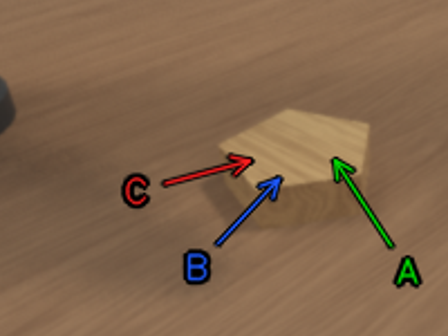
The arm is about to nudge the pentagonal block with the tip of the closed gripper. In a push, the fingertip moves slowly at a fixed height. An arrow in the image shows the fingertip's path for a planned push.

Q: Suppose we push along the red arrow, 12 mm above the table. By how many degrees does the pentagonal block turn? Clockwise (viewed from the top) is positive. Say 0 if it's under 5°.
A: 21
